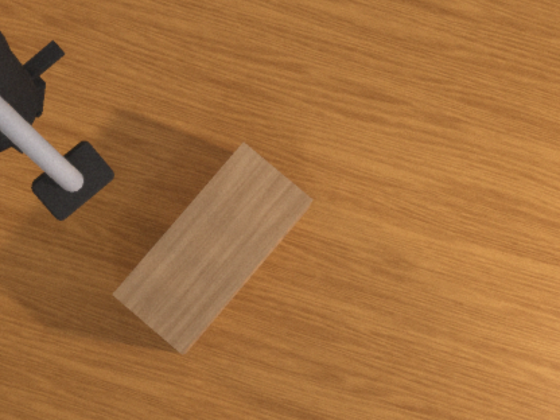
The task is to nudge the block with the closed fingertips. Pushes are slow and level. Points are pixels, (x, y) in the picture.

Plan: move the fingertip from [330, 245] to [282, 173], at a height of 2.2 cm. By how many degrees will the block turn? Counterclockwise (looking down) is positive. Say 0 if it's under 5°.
27
